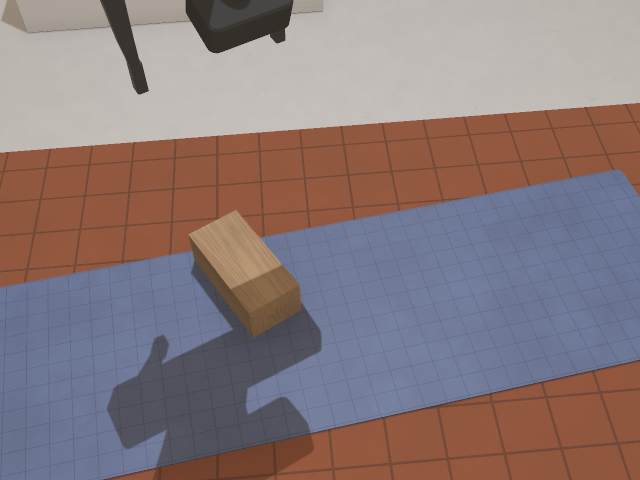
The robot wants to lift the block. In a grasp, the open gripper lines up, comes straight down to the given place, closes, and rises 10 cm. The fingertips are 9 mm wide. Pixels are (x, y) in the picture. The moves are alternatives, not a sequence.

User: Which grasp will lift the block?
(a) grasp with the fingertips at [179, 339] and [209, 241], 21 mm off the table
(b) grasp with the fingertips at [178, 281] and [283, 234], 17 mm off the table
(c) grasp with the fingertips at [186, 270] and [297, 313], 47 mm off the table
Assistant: (b)
